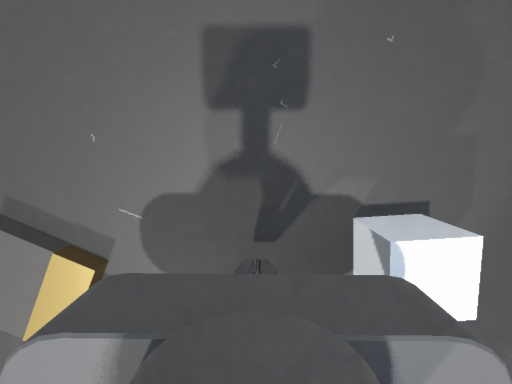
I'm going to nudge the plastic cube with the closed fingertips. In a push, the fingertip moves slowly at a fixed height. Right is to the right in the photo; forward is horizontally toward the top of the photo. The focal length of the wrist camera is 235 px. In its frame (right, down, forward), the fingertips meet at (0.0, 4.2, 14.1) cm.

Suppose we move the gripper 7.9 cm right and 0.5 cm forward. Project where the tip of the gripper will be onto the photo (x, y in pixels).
(388, 254)

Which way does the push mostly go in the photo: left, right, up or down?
right

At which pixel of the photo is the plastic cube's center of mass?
(406, 261)

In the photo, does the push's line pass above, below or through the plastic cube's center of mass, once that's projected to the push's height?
Through it

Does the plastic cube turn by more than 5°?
No.

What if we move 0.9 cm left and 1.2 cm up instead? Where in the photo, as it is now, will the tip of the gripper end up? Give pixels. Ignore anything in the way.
(238, 271)
